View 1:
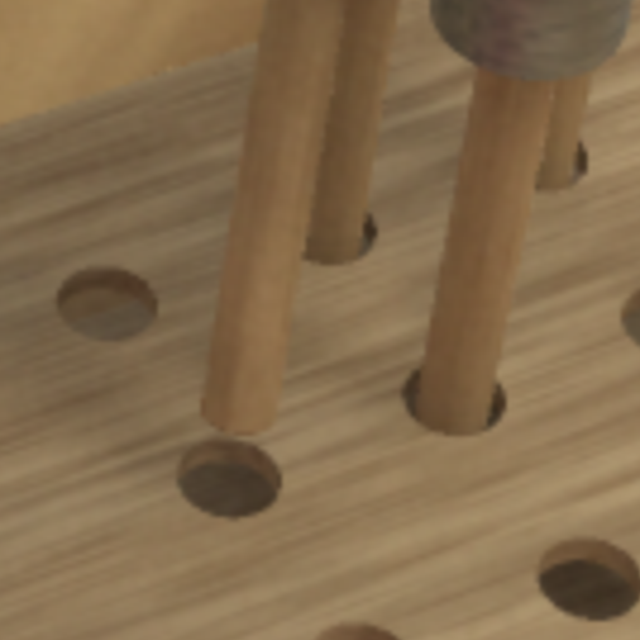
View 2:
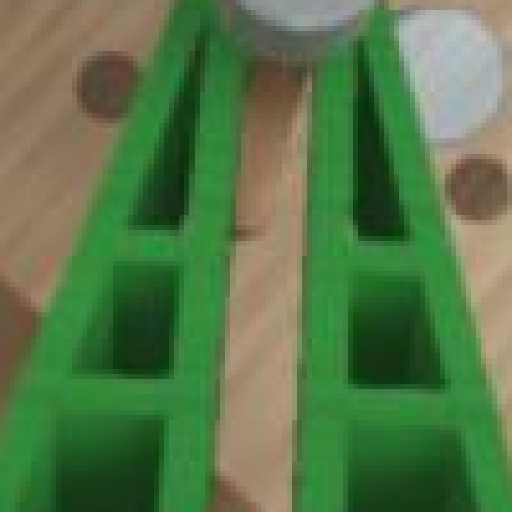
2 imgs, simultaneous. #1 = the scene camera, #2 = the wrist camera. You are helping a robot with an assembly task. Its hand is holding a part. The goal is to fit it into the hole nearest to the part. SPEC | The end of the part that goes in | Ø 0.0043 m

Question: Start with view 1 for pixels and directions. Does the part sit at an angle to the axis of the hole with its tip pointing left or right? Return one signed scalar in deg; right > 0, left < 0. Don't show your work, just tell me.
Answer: -1
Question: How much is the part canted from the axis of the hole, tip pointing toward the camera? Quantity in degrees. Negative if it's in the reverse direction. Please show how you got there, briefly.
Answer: If it were straight, the part would be seen about 42° from end-on
It's seen about 60° from end-on
Its back end leans 60 - 42 = 18° away from the camera, so its tip points toward the camera
Final answer: 18
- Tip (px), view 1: [237, 418]
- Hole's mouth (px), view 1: [228, 478]
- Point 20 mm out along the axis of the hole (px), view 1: [261, 240]
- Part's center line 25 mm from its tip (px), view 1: [301, 23]
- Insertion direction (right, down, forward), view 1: [-0.02, 0.67, 0.74]
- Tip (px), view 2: [246, 207]
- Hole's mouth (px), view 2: [239, 204]
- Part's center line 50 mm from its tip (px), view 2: [291, 3]
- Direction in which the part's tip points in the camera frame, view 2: [-0.15, 0.42, 0.89]
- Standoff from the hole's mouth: 5.2 mm
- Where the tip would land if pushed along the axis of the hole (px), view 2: [239, 204]
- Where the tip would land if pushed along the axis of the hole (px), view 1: [229, 477]
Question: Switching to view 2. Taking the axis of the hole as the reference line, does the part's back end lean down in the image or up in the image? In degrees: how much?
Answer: Up, 18°
